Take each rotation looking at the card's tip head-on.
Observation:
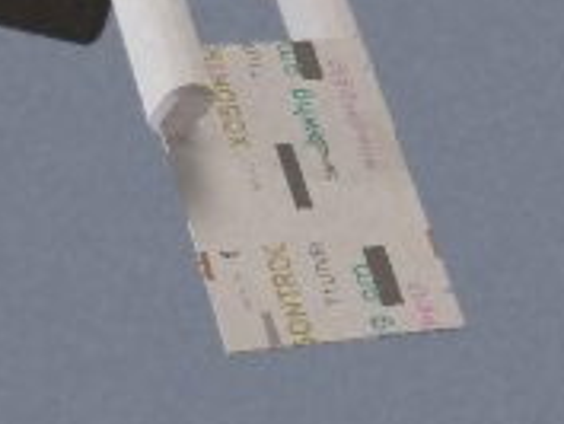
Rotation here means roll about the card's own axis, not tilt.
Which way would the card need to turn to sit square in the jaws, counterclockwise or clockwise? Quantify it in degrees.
clockwise, 22°
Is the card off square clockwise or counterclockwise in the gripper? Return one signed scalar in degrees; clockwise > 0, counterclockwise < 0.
-22
